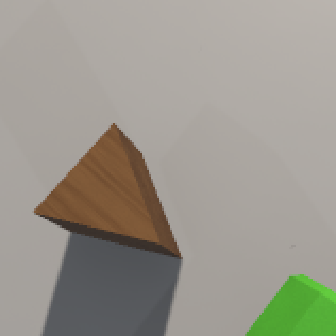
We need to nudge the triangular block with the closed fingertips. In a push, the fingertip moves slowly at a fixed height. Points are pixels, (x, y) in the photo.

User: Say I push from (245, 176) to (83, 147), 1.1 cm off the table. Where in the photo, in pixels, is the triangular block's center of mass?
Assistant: (117, 204)

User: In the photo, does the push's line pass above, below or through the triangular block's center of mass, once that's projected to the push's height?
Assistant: Above it

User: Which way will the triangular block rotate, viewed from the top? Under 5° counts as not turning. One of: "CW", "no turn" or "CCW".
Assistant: CCW
